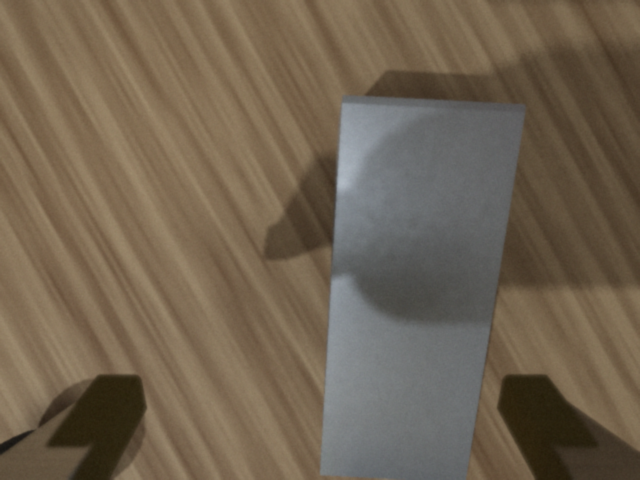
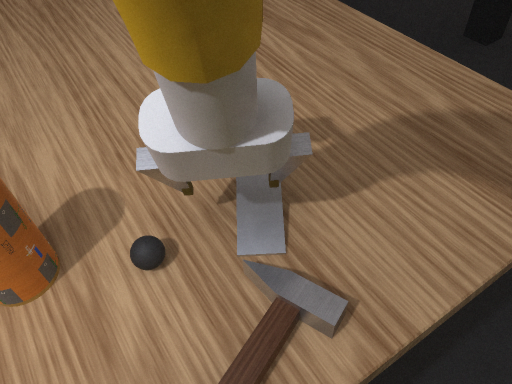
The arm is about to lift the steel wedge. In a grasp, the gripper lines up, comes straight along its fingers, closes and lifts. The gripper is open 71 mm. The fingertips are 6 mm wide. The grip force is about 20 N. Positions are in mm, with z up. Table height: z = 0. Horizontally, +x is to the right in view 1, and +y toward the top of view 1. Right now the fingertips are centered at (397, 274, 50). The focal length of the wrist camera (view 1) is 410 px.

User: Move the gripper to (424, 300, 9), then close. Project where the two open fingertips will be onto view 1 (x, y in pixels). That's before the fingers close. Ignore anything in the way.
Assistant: (291, 250) and (527, 250)

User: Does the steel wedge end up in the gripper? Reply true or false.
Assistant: true

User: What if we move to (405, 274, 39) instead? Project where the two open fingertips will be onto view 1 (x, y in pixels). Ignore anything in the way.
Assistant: (200, 373) and (512, 373)

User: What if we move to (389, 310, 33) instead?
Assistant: (139, 212) and (433, 212)
